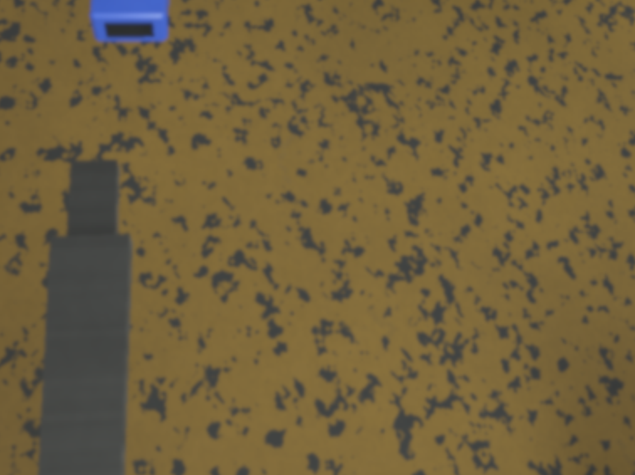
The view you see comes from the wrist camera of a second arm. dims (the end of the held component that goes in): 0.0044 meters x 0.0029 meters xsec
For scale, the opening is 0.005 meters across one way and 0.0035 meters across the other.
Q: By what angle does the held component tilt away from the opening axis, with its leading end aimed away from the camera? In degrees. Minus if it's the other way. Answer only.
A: -2

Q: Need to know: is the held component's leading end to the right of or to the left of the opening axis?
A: left

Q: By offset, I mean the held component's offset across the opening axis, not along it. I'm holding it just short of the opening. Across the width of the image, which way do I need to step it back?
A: To the right.

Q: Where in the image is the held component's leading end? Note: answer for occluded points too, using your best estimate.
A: (95, 163)

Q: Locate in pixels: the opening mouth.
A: (129, 30)

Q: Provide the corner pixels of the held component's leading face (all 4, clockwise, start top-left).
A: (70, 160), (117, 159), (119, 167), (74, 168)

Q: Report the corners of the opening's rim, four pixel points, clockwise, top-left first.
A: (103, 22), (153, 22), (154, 37), (106, 37)

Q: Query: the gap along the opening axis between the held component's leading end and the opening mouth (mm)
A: 14

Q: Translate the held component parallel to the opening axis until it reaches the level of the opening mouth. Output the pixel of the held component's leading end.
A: (104, 30)

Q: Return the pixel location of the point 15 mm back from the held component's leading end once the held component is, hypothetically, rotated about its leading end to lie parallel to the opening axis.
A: (83, 336)

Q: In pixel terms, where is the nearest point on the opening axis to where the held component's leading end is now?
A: (122, 163)
